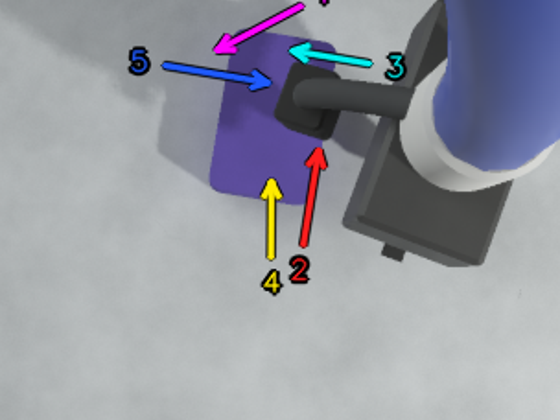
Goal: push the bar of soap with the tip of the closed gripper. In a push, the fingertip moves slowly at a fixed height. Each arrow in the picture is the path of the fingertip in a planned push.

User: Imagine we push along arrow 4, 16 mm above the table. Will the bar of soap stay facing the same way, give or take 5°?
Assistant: Yes.
